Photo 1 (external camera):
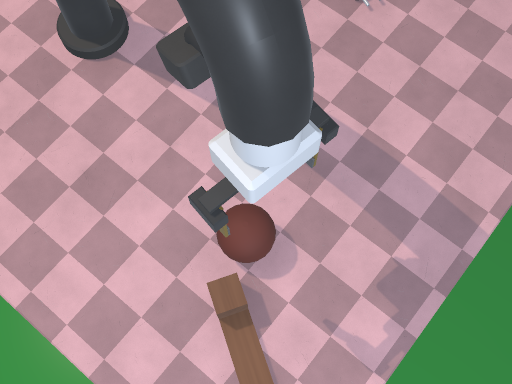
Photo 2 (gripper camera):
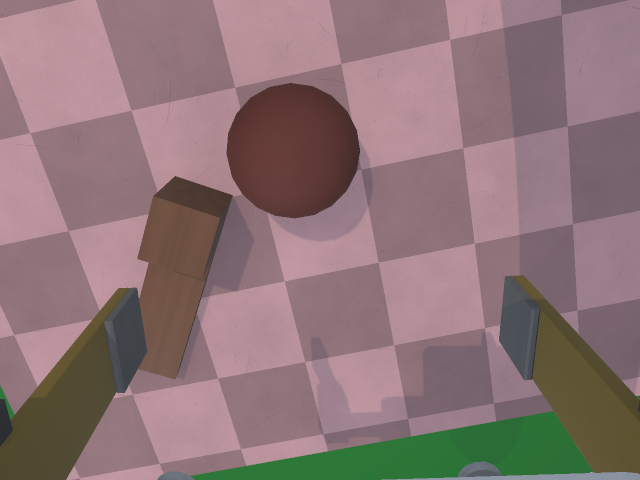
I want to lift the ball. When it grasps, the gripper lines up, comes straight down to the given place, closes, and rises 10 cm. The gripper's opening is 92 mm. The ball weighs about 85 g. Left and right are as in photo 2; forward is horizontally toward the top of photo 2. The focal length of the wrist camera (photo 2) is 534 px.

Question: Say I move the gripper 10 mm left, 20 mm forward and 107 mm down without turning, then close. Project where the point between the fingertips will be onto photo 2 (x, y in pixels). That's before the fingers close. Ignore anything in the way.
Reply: (295, 158)

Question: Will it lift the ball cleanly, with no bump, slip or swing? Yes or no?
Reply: No

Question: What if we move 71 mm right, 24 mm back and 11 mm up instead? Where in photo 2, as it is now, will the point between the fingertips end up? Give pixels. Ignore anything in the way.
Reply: (603, 417)

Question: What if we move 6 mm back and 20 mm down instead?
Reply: (321, 301)
